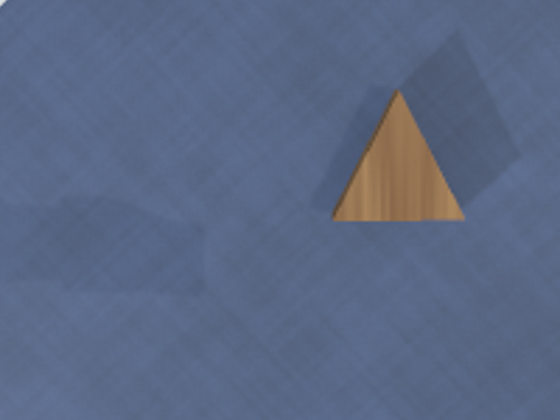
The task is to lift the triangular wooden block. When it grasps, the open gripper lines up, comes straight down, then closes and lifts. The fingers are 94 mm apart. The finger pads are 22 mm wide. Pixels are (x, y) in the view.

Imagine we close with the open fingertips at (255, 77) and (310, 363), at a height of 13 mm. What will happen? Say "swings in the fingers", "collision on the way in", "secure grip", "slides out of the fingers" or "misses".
misses
